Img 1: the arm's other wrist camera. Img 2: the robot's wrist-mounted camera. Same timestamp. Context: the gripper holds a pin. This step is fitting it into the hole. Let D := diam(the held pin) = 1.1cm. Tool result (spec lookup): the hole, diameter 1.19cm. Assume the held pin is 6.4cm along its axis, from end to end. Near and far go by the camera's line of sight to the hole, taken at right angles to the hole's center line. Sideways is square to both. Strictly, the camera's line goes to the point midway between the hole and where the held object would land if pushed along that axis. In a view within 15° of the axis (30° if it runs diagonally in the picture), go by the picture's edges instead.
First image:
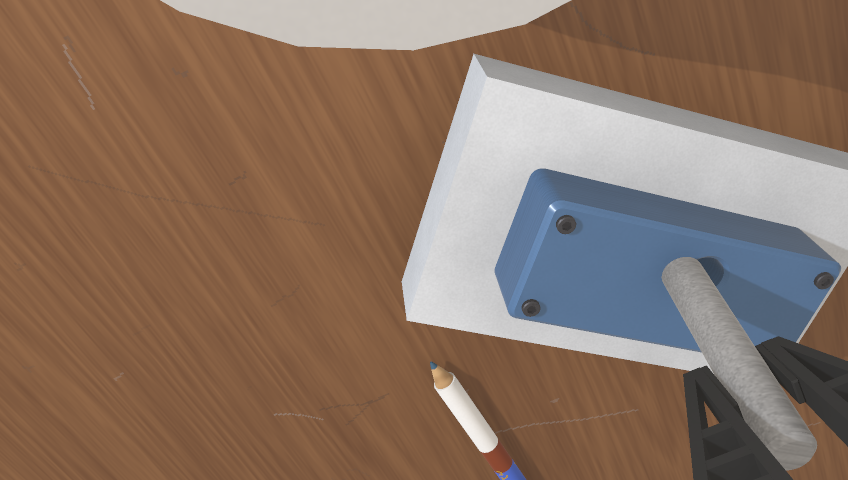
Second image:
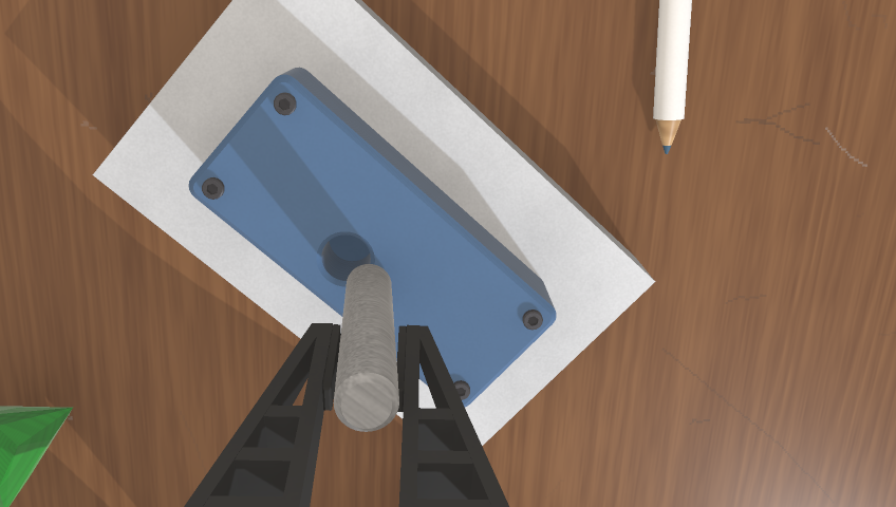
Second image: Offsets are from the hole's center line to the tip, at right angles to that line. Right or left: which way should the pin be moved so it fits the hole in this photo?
left
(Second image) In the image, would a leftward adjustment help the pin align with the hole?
Yes
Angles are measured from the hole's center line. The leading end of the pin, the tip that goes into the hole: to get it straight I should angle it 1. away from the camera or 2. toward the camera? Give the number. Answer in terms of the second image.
2
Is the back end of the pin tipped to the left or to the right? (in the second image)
right
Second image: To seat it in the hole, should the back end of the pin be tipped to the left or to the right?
left
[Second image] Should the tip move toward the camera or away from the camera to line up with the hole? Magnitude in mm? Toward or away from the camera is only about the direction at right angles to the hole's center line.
toward, 4.5 mm
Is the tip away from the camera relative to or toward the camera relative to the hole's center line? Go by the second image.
away
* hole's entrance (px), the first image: x=704, y=278
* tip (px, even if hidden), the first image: x=680, y=270
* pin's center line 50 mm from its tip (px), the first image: x=761, y=405
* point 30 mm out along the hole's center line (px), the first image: x=758, y=344
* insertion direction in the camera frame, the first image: [-0.10, -0.49, 0.87]
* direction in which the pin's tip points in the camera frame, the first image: [-0.05, -0.54, 0.84]
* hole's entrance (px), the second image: x=345, y=259
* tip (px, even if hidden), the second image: x=368, y=283
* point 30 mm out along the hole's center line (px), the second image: x=331, y=305
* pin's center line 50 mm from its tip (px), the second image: x=367, y=370
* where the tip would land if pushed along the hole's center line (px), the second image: x=369, y=283
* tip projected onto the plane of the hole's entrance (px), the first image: x=679, y=270
